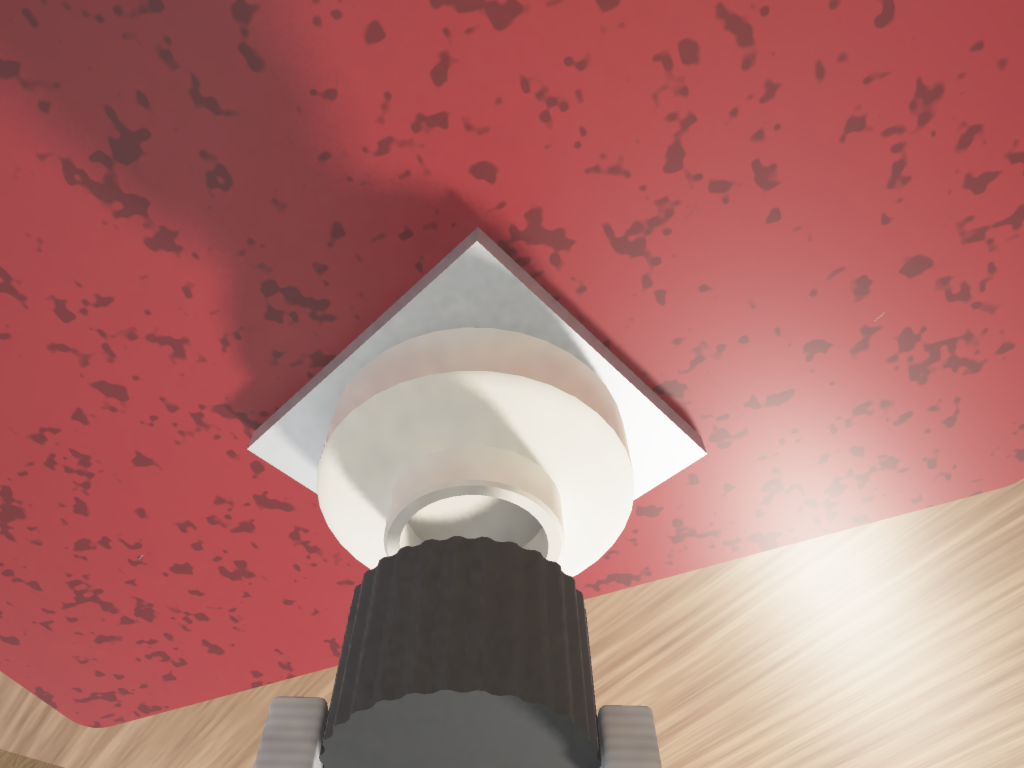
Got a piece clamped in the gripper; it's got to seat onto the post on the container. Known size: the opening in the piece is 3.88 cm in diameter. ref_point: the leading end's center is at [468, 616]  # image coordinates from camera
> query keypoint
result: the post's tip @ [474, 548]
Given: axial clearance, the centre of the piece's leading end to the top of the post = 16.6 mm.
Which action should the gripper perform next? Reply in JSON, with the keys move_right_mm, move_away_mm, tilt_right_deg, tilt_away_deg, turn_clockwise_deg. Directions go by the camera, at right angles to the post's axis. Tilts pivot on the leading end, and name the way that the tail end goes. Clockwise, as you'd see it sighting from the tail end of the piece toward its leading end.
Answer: {"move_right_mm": 0.5, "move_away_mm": 0.2, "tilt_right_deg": 0, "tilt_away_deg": 0, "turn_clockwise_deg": 0}

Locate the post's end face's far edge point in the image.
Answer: [471, 603]

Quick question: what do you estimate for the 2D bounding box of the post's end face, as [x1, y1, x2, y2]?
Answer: [387, 485, 560, 602]

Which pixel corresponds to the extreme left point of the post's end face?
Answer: [386, 545]

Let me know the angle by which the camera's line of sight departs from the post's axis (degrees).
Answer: 49°

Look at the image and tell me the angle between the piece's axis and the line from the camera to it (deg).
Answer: 54°

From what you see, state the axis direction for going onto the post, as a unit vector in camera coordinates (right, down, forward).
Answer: [-0.01, -0.58, 0.81]

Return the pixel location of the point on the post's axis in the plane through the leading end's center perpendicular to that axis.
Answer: [471, 617]

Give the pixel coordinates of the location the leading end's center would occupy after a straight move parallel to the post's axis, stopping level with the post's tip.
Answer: [472, 547]

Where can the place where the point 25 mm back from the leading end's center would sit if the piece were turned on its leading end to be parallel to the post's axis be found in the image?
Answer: [462, 749]
